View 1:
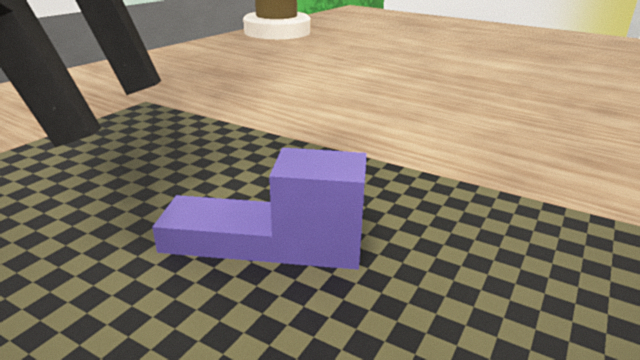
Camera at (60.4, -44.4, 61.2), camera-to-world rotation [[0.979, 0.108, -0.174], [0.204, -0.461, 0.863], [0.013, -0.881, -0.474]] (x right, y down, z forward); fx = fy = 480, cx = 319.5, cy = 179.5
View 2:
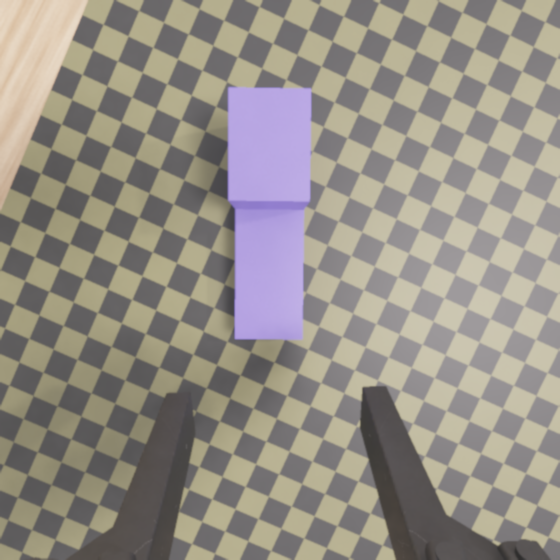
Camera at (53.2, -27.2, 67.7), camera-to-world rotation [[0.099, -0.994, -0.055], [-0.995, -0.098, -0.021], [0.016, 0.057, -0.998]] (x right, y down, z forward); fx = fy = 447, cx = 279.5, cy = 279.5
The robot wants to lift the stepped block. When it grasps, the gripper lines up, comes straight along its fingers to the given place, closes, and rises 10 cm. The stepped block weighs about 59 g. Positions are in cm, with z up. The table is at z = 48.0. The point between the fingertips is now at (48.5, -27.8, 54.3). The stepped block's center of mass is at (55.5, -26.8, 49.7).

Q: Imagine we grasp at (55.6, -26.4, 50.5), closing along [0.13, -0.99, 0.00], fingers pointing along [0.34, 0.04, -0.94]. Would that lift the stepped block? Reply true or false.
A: true
